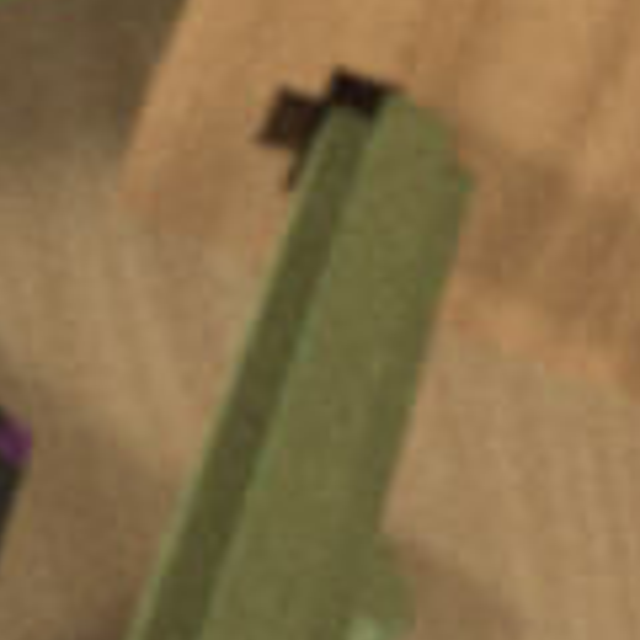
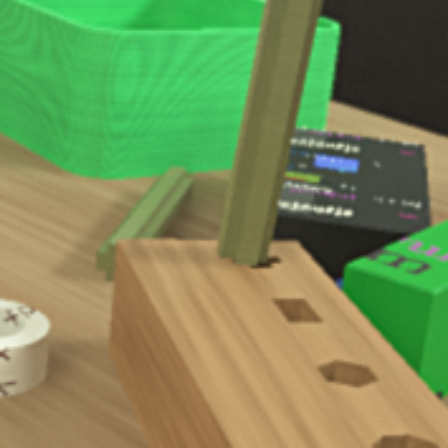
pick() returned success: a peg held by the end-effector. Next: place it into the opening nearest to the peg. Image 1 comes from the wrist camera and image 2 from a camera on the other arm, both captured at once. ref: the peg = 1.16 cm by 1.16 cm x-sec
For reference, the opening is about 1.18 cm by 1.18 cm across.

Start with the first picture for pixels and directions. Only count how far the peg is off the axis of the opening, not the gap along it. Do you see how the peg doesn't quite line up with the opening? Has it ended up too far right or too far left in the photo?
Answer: It's ended up too far right.
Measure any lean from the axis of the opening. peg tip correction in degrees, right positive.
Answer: -5
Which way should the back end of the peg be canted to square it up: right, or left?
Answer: It should be canted right.
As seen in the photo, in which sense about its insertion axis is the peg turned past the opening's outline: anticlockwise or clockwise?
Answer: clockwise
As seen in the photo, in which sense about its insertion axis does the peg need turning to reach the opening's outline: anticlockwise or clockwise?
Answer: anticlockwise
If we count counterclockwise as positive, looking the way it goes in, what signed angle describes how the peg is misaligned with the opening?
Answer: -4°
